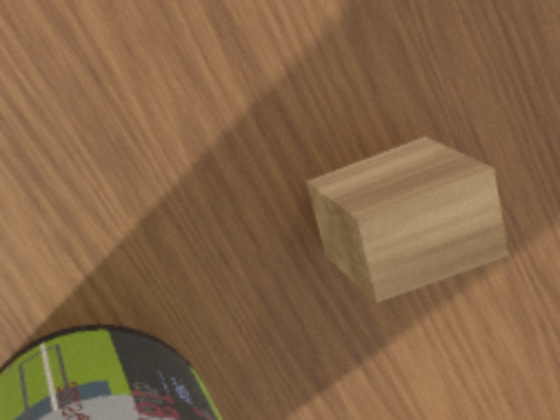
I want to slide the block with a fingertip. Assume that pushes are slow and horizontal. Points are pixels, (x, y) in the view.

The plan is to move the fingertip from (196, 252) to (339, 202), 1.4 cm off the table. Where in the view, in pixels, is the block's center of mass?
(401, 216)

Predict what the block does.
It slides, and turns clockwise by about 20° (seen from above).
